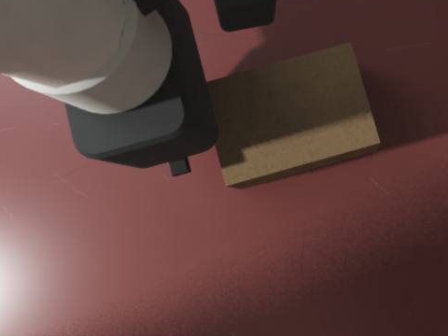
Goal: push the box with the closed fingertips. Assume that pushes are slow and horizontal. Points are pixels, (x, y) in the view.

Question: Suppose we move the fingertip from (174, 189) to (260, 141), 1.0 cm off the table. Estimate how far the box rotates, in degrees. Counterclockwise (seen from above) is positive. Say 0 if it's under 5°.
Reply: 0
